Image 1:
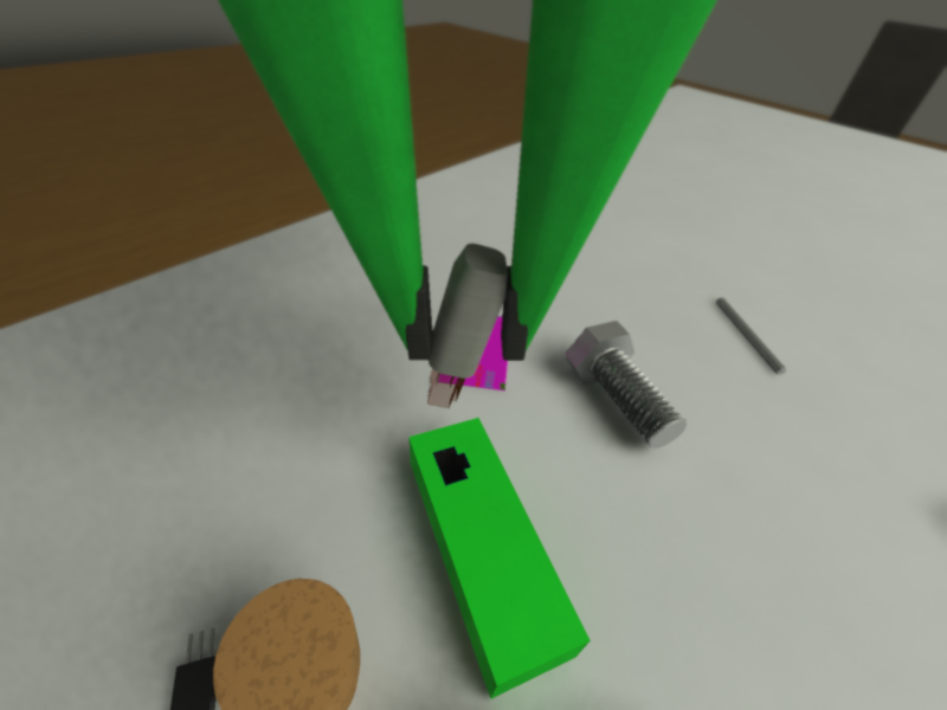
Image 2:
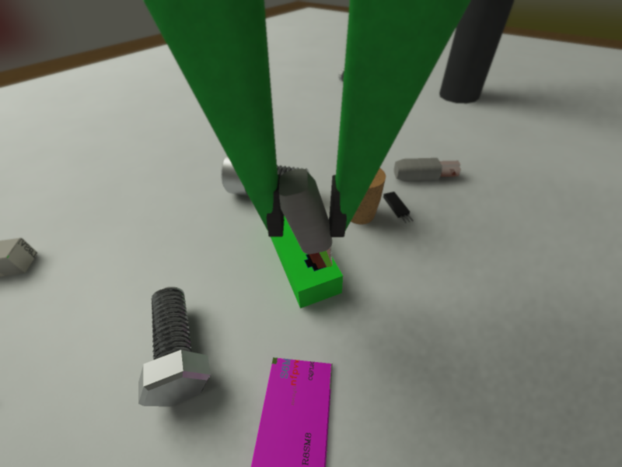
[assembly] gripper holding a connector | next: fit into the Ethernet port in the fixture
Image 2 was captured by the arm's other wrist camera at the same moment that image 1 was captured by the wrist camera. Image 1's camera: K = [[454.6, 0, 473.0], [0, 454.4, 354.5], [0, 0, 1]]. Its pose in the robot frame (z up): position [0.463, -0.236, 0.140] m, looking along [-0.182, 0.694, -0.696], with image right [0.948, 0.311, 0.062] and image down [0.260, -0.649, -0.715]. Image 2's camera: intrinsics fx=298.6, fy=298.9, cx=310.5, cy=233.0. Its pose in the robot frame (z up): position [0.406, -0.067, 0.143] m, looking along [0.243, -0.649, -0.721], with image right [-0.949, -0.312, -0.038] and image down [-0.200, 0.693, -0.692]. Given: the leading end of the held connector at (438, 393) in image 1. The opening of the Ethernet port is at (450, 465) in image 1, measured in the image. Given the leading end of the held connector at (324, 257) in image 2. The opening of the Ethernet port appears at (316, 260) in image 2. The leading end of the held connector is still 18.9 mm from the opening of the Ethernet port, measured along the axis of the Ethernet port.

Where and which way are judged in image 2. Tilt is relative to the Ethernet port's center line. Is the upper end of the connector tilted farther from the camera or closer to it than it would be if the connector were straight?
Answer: closer

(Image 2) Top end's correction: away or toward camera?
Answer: away

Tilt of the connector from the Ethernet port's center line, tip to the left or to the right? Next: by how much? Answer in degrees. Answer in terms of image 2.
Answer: 13 degrees right

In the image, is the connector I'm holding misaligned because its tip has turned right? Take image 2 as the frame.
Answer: Yes

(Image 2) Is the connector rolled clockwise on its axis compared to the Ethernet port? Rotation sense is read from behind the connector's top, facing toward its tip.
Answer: Yes

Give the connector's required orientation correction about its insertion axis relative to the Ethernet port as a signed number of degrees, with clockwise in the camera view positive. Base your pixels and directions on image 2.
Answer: -21°

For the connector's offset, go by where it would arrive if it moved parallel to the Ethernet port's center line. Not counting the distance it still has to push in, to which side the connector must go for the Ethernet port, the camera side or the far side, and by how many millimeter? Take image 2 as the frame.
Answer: To the far side, 13.0 mm.

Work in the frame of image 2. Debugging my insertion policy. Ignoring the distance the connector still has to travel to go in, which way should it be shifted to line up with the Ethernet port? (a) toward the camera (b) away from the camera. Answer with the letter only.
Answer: b
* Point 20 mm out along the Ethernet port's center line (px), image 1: (451, 426)
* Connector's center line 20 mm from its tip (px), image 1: (456, 343)
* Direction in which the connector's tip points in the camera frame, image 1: [-0.29, 0.74, 0.61]
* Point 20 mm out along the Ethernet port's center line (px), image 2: (315, 235)
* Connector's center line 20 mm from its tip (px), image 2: (313, 230)
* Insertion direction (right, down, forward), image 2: [0.04, 0.69, 0.72]
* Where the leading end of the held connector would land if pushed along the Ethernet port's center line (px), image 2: (325, 280)
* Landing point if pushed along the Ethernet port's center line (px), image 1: (438, 430)
